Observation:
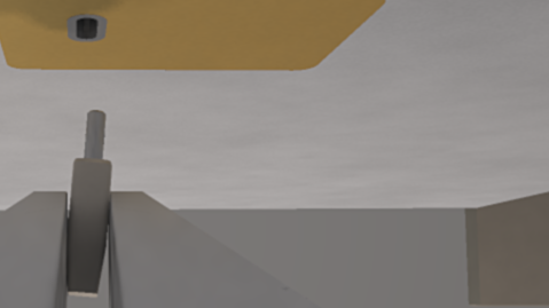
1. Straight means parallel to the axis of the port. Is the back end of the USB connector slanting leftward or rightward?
It slants leftward.

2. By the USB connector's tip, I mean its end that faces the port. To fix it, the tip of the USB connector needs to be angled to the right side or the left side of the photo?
It needs to be angled to the left side.

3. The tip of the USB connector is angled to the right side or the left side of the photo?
It is angled to the right side.

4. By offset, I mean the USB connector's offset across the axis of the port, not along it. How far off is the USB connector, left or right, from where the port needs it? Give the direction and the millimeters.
1.3 mm right

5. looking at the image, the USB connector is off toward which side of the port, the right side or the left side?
the right side

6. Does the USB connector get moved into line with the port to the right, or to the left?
left

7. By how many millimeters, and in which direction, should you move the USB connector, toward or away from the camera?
2.3 mm toward the camera

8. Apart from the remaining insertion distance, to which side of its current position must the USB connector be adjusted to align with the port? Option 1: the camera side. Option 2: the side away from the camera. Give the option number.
1

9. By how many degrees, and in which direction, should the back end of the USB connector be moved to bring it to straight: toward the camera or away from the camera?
4°, away from the camera

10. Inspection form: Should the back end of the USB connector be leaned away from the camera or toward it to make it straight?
The back end should be leaned 4° away from the camera.

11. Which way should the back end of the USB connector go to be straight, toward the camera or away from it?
Away from the camera, by 4°.
